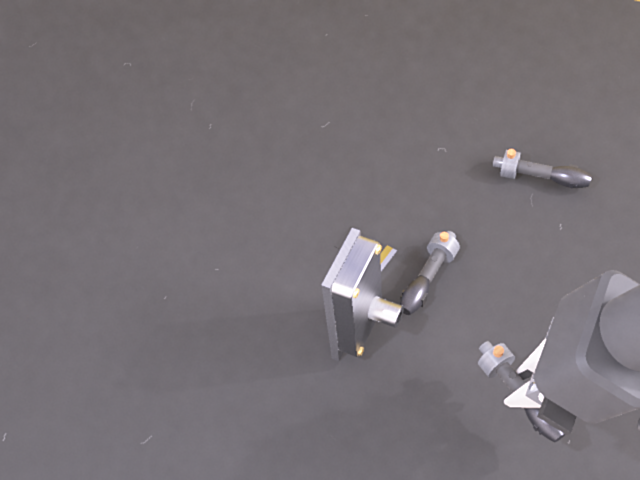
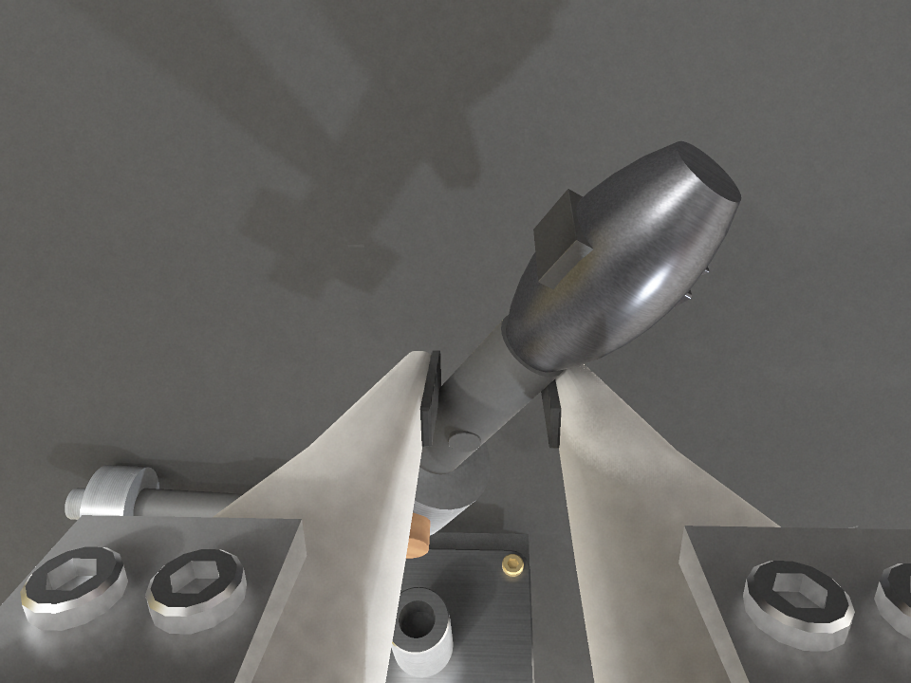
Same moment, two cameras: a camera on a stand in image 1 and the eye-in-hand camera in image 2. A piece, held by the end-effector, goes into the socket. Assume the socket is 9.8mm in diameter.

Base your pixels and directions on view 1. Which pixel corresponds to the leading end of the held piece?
(484, 345)

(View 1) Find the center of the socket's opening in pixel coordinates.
(399, 316)

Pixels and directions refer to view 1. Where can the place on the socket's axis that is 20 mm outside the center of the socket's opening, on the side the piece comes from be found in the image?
(424, 325)

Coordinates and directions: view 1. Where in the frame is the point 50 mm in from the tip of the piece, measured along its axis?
(527, 398)

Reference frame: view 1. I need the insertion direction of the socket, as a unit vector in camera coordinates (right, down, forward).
[-0.90, -0.31, 0.30]

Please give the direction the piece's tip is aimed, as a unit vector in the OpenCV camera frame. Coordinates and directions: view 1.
[-0.53, -0.70, 0.48]

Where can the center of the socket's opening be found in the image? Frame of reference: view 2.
(416, 619)

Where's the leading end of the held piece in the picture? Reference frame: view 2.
(379, 496)

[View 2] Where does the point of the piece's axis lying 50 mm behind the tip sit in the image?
(531, 346)

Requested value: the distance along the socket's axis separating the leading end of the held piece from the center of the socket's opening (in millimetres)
65.9 mm

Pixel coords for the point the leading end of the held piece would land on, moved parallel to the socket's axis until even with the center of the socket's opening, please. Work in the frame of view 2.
(410, 615)

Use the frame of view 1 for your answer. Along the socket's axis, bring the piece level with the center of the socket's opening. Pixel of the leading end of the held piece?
(400, 315)

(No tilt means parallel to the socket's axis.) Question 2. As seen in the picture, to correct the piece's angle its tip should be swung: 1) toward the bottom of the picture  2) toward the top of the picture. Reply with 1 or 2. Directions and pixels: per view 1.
1

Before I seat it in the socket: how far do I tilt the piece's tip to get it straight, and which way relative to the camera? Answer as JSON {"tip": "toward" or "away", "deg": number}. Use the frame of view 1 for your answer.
{"tip": "toward", "deg": 14.5}

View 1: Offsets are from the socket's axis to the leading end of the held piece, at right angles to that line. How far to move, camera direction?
1.8 mm toward the camera.

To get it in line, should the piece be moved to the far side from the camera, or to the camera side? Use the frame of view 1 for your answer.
To the camera side, 1.8 mm.

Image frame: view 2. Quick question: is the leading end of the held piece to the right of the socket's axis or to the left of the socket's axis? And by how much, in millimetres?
left, 1.5 mm
